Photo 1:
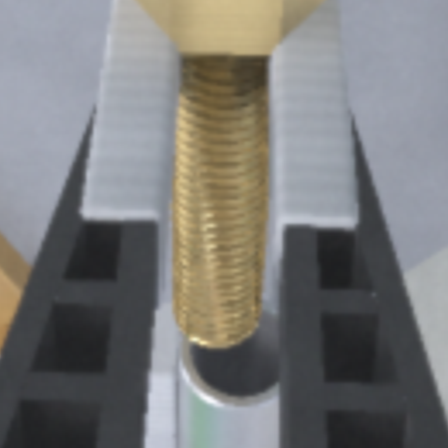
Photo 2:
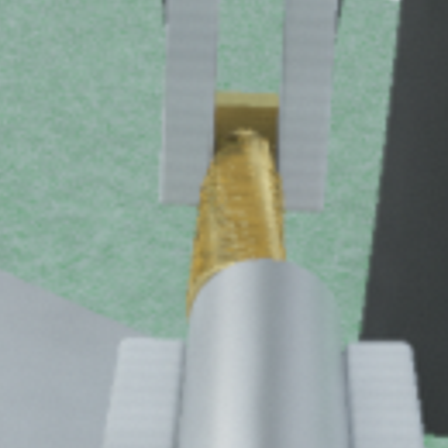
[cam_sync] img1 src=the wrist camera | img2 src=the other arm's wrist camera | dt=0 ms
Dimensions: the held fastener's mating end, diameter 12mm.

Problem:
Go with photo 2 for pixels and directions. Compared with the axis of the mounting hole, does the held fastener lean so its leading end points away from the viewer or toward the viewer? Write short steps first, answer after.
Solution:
Leading end at [235, 311]
50 mm back along its center line: [242, 183]
If it were straight, that would be at [244, 139]
The difference has a component of 42.8 px away from the viewer
At about 6.39 px/mm, that's 42.8 / 6.39 = 6.7 mm
Its rear end leans asin(6.7 / 50) = 8° that way, so its leading end points toward the viewer
=> Toward
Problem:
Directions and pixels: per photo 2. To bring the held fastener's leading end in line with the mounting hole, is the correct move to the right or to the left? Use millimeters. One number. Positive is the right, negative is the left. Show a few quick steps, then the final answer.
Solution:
Leading end at [235, 311], mounting hole at [265, 324]
Gap along the axis ≈ 6.6 mm
Pushed straight in, it lands at [234, 341]
Its miss has a component of 30.6 px to the left
Scale that way ≈ 8.96 px/mm
Offset = 30.6 / 8.96 = 3.4 mm
=> +3.4
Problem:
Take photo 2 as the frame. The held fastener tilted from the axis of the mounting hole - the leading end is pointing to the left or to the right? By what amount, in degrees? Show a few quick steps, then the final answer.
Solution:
Leading end at [235, 311]
50 mm back along its center line: [242, 183]
If it were straight, that would be at [244, 139]
The difference has a component of 1.0 px to the left
At about 6.92 px/mm, that's 1.0 / 6.92 = 0.1 mm
Its rear end leans asin(0.1 / 50) = 0° that way
=> 0°
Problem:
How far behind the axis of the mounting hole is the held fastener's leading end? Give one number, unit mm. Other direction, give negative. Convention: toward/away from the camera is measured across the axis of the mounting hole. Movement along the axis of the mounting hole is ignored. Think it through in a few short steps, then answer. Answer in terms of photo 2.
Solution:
Photo 2: leading end at [235, 311], mounting hole at [265, 324]
Photo 1: leading end at [216, 310], mounting hole at [240, 349]
Let g be the gap along the axis, d the offset away from photo 2's camera, and s the offset to the right in photo 2
s ≈ -3.4 mm
In photo 2 it looks 1.4 mm out along the axis: 0.5 g - 0.86 d - 0.02 s = 1.4
In photo 1 it looks 4.8 mm out along the axis: 0.43 g + 0.9 d + 0.02 s = 4.8
Solving: g = 6.6 mm, d = 2.3 mm
=> +2.3
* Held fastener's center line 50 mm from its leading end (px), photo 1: [225, 44]
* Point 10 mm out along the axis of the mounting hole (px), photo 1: [242, 316]
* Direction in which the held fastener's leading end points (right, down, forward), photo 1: [-0.02, 0.70, 0.72]
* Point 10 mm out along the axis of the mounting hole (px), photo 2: [266, 281]
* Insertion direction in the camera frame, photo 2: [-0.04, 0.54, -0.84]
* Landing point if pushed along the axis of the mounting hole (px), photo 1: [216, 333]
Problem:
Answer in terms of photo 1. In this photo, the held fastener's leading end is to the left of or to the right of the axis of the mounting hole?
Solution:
Left
